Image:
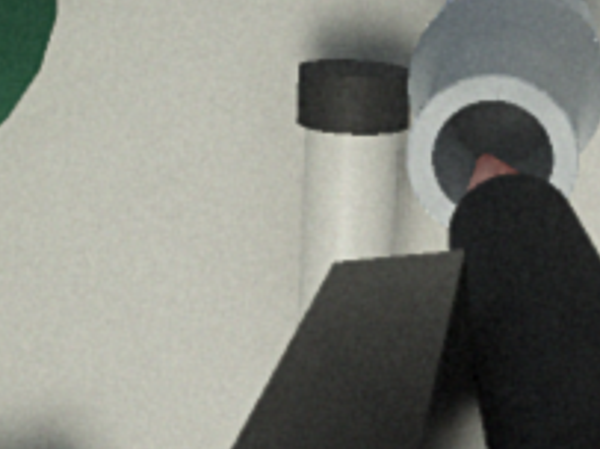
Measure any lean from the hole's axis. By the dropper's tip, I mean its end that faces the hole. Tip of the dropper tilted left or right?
Left
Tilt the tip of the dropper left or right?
Right
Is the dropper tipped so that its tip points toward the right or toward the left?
Its tip points toward the left.
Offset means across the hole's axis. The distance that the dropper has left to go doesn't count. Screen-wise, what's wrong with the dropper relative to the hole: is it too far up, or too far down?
It's too far up on the screen.
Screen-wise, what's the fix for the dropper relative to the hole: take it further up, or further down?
Take it further down on the screen.
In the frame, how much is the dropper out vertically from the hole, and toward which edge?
3 mm, toward the top edge
